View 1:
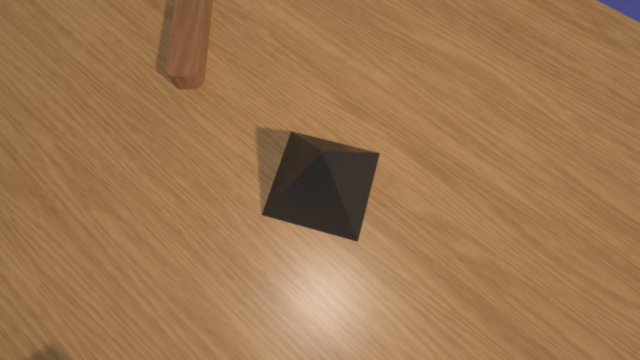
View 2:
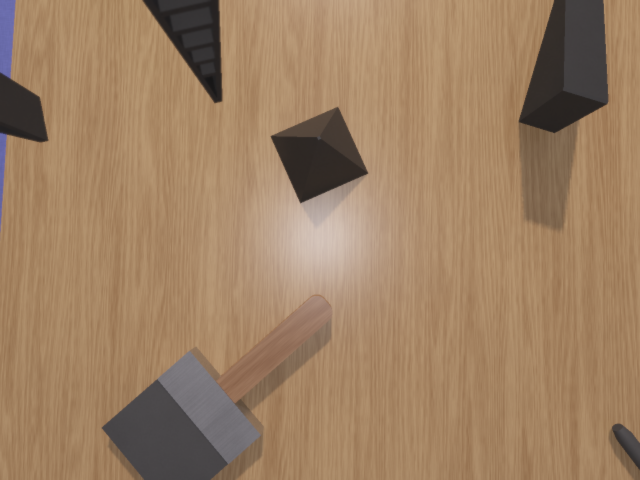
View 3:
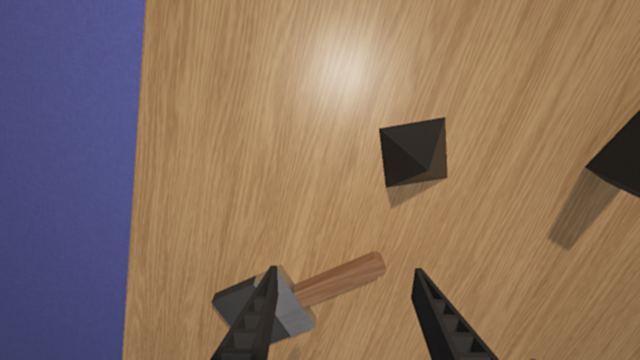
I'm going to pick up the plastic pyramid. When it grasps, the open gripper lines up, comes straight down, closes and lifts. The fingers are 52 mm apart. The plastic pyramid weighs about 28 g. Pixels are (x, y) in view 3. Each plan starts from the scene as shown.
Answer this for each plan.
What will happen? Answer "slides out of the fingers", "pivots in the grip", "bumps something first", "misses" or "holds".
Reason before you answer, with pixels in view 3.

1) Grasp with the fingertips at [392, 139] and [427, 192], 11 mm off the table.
Way in: a finger hits the plastic pyramid at [391, 139].
Answer: bumps something first

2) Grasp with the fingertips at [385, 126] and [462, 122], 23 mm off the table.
Way in: clear.
Between the pads: nothing. They close 11 mm to the side of it.
Answer: misses
